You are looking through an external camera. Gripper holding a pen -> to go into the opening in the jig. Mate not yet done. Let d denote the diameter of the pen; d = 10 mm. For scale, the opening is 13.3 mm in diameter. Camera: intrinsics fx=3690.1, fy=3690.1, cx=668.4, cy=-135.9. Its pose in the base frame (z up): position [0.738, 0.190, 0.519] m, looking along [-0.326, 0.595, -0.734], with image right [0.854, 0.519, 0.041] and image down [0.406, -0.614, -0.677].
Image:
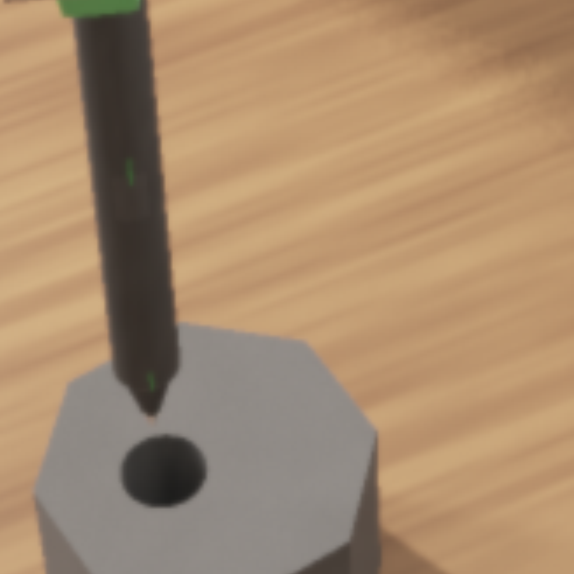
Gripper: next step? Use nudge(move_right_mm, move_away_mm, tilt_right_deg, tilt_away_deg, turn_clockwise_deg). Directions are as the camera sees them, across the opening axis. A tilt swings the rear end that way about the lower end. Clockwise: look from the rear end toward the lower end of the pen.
nudge(0.9, -0.1, 0, 0, 0)
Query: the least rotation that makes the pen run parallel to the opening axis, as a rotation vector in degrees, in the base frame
[0, 0, 0]
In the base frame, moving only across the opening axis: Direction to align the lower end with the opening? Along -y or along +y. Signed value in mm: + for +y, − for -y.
0.6
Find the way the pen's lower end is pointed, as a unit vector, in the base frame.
[0.00, 0.00, -1.00]
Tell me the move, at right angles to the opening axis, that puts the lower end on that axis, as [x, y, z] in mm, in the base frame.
[0.7, 0.6, 0.0]
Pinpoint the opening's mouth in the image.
(163, 471)
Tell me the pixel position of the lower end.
(152, 422)
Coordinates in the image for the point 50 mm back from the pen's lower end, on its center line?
(131, 221)
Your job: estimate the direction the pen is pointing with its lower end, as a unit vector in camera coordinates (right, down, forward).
[-0.04, 0.68, 0.73]
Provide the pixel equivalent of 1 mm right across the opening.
6.6
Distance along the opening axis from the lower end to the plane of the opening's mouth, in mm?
13.1 mm
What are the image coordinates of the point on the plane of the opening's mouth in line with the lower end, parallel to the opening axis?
(157, 471)
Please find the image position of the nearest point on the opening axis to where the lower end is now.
(158, 422)
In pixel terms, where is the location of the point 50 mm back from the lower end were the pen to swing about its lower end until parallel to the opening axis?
(130, 220)
